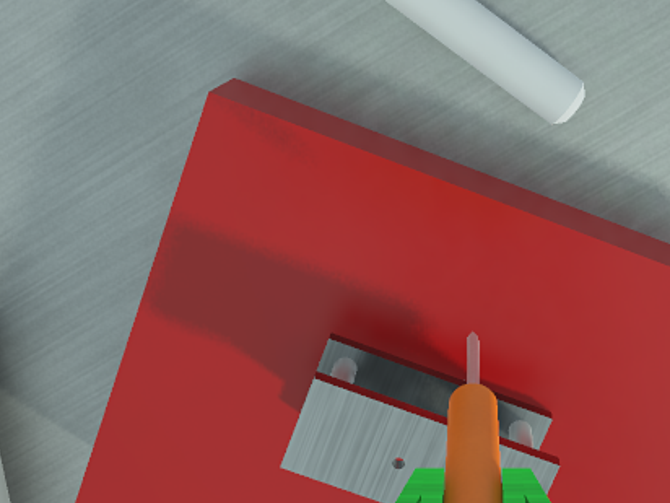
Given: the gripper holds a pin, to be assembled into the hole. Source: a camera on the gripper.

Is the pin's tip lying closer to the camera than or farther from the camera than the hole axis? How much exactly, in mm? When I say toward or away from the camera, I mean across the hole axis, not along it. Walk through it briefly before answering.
Tip at x=472, y=332, hole at x=398, y=463
Gap along the axis ≈ 1.6 mm
Pushed straight in, it lands at x=473, y=328
Its miss has a component of 140.6 px closer to the camera
Scale that way ≈ 4.74 px/mm
Offset = 140.6 / 4.74 = 29.7 mm
Final answer: 29.7 mm closer

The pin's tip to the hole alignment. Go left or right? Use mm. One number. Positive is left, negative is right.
11.9

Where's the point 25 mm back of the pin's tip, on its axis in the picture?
x=472, y=394

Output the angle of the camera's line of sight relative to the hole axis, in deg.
31

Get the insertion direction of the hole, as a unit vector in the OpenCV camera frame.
[0.00, -0.24, 0.97]

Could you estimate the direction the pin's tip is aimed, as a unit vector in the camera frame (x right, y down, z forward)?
[0.00, -0.25, 0.97]

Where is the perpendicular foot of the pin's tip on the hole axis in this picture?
x=397, y=467
